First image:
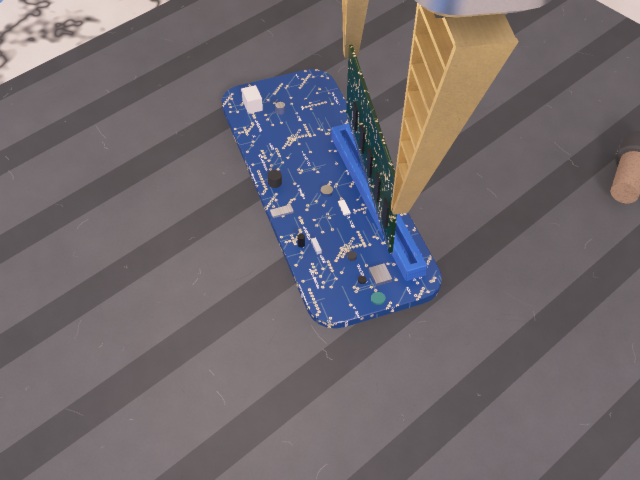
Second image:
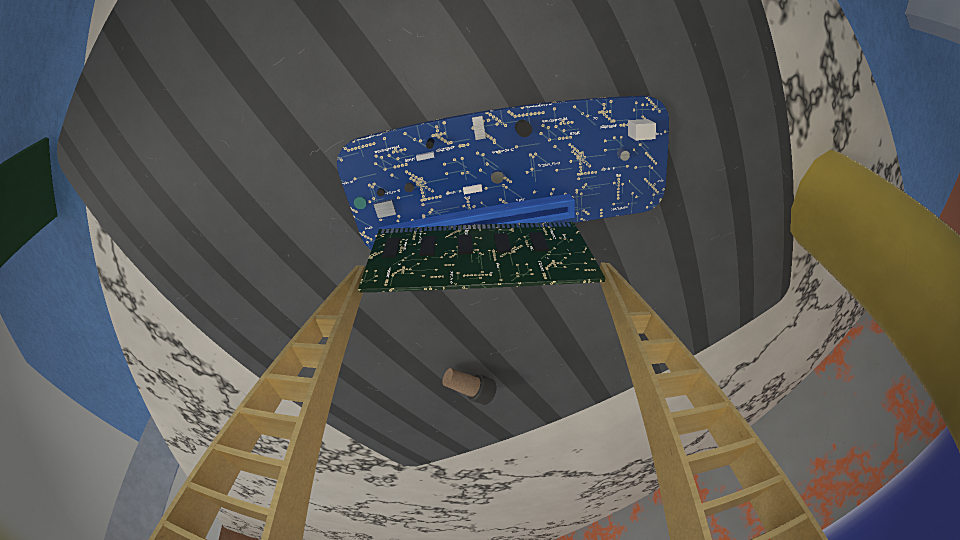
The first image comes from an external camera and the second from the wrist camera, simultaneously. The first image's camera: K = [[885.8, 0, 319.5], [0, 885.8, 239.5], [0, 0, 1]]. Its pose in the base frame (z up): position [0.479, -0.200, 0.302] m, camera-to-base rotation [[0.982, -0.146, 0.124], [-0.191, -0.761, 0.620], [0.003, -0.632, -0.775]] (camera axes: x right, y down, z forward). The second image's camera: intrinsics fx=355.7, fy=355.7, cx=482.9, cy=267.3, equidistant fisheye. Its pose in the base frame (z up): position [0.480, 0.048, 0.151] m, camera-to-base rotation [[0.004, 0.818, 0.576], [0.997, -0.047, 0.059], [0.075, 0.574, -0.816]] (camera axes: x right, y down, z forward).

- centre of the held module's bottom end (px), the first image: (367, 179)
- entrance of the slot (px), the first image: (376, 191)
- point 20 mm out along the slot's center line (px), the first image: (378, 159)
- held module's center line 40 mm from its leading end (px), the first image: (372, 111)
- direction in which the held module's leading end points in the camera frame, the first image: [-0.01, 0.63, 0.78]
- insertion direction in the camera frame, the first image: [0.00, 0.63, 0.77]
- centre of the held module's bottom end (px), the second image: (477, 226)
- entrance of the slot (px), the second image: (476, 225)
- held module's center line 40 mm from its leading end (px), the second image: (483, 285)
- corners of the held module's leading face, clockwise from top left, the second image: (383, 228), (569, 221), (568, 225), (384, 232)
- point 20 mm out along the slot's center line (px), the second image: (479, 249)
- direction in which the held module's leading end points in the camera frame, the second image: [-0.07, -0.57, 0.82]
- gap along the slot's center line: 8.7 mm
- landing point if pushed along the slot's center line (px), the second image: (476, 216)
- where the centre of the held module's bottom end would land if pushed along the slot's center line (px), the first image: (366, 192)
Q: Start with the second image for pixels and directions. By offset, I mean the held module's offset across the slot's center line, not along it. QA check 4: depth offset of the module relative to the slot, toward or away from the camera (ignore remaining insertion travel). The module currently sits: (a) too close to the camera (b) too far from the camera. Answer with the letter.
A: a
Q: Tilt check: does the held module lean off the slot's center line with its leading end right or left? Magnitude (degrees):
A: right, 1°
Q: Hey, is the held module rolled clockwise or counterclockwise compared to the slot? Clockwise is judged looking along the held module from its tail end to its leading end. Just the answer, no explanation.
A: clockwise
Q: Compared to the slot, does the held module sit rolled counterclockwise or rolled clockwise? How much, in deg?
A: clockwise, 9°
